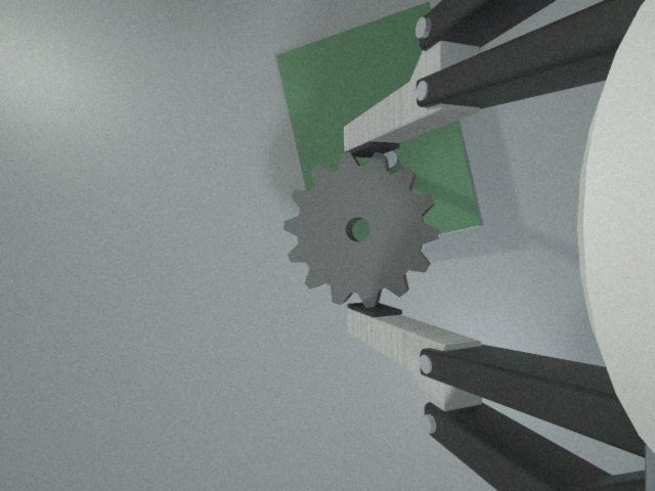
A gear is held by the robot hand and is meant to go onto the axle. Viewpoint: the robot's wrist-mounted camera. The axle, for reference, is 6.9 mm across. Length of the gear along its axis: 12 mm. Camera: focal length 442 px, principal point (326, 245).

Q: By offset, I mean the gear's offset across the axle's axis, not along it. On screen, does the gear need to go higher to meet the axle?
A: Yes
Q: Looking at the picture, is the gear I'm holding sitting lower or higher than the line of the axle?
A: lower
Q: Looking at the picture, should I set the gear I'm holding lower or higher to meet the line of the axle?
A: higher
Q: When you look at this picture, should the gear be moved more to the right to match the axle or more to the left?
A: right
